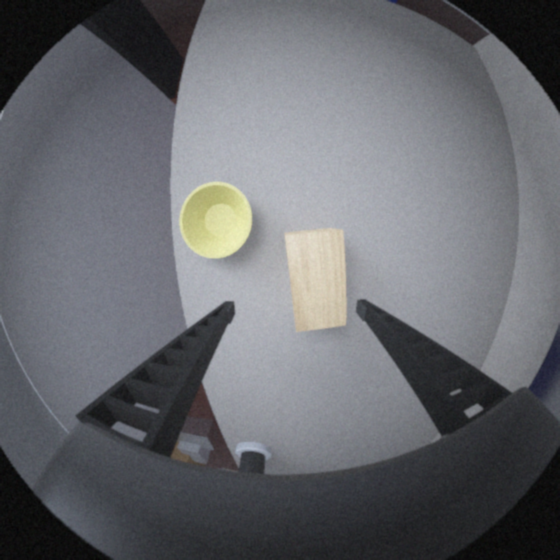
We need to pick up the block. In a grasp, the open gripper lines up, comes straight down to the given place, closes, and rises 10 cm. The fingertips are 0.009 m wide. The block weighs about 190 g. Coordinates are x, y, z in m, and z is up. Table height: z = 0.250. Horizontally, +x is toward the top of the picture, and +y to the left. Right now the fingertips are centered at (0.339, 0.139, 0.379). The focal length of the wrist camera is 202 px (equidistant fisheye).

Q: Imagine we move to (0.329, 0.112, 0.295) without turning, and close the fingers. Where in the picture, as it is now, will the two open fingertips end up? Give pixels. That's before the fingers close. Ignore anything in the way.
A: (278, 283) and (351, 282)

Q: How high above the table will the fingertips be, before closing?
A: 0.045 m

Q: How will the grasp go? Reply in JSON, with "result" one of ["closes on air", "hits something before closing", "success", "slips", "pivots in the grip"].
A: {"result": "success"}

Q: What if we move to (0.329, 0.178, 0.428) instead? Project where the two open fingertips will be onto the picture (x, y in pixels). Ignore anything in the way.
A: (148, 358) and (305, 369)

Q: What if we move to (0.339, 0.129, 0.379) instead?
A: (249, 307) and (368, 305)

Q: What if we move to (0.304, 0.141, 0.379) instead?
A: (237, 351) and (346, 349)

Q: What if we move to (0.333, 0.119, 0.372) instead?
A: (265, 311) and (375, 308)
